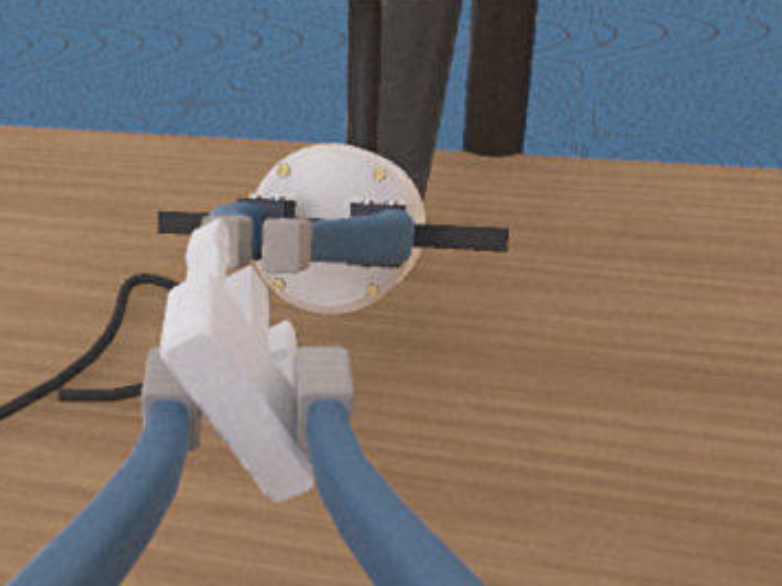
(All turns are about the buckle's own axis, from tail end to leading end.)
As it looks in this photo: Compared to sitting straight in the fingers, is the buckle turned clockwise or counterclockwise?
Counterclockwise

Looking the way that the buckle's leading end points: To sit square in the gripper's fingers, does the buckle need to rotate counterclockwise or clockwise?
Clockwise

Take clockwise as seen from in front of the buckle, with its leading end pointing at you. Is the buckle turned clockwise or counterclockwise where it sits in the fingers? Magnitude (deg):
Clockwise, 30°

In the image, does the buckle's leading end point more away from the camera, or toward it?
Away
